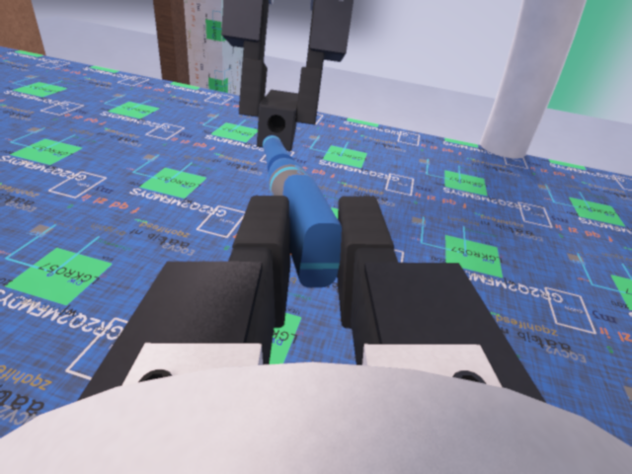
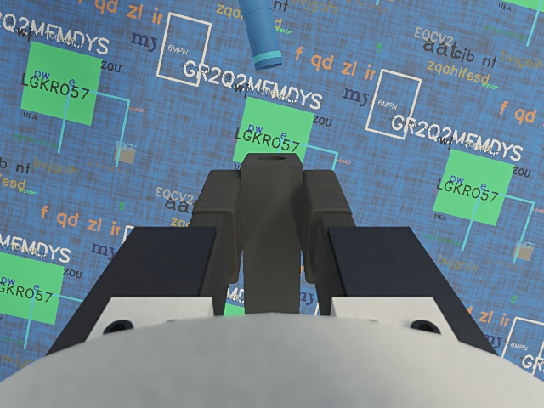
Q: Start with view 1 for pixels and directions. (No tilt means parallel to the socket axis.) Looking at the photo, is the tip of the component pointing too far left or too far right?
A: It's pointing too far left.
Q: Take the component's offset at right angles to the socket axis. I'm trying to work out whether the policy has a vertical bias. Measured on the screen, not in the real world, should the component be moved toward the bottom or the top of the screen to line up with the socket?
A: Top
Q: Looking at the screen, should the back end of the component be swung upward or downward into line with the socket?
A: upward
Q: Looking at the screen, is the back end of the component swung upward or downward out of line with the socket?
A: downward
